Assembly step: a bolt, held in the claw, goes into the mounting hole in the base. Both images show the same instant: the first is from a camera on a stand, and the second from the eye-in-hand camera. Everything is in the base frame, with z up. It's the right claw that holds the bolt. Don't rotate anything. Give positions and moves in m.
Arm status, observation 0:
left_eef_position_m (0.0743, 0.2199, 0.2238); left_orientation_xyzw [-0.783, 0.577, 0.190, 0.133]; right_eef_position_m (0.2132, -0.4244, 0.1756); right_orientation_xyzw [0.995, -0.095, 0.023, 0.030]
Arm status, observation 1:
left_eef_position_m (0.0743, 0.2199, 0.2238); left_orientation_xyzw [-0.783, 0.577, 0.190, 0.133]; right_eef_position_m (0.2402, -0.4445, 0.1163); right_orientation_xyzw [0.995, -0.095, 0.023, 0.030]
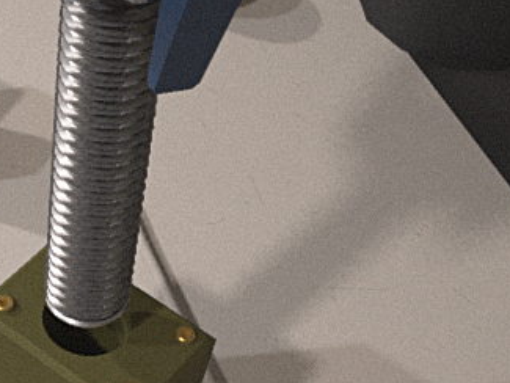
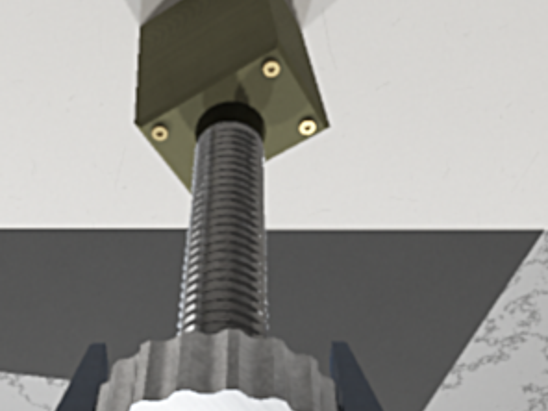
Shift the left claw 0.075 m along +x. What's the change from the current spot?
(0.0750, 0.0000, 0.0000)

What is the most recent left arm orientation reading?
[-0.783, 0.577, 0.190, 0.133]

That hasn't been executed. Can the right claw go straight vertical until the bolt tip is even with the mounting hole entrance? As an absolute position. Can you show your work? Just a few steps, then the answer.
Now at (0.2402, -0.4445, 0.1163)
Move by (0.0000, 0.0000, -0.0081)
x: 0.2402 + 0.0000 = 0.2402
y: -0.4445 + 0.0000 = -0.4445
z: 0.1163 - 0.0081 = 0.1082
Answer: (0.2402, -0.4445, 0.1082)
